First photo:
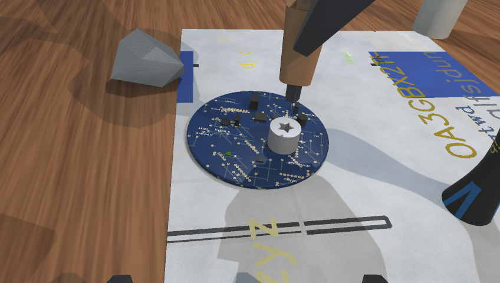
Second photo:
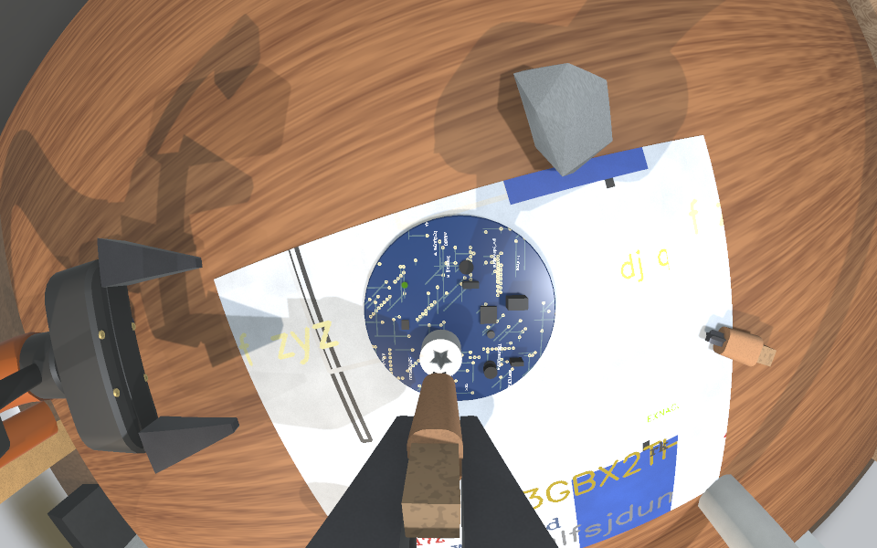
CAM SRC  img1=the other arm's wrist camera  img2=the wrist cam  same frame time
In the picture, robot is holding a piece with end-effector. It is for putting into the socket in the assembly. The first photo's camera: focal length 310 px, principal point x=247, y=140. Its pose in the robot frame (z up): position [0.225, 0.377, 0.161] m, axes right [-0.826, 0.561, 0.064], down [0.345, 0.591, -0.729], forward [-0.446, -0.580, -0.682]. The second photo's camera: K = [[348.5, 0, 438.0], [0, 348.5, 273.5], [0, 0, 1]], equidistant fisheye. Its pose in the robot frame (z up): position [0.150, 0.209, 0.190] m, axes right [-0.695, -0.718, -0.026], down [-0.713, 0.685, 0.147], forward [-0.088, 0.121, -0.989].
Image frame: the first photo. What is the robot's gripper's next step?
It's lined up and straight, so slide it straight in.
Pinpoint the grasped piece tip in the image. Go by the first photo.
x=291, y=100
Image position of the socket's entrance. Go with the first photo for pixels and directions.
x=285, y=126
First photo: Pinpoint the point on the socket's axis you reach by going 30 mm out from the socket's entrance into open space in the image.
x=292, y=91
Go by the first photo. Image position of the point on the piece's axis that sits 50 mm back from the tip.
x=305, y=24
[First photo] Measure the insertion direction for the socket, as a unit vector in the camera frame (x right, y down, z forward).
[-0.06, 0.73, 0.68]
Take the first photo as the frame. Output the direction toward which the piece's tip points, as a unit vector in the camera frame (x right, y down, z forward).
[-0.06, 0.73, 0.68]
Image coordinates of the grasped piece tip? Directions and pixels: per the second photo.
x=439, y=378
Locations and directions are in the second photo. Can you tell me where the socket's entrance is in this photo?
x=440, y=359
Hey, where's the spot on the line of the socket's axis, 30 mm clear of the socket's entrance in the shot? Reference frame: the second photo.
x=439, y=384
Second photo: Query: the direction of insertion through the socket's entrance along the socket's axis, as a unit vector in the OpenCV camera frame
[0.03, -0.15, 0.99]
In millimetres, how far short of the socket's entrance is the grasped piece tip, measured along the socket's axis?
23 mm
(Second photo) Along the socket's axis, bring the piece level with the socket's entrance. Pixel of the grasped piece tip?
x=440, y=359
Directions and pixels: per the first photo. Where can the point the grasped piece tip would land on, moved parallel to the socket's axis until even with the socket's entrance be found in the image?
x=285, y=126
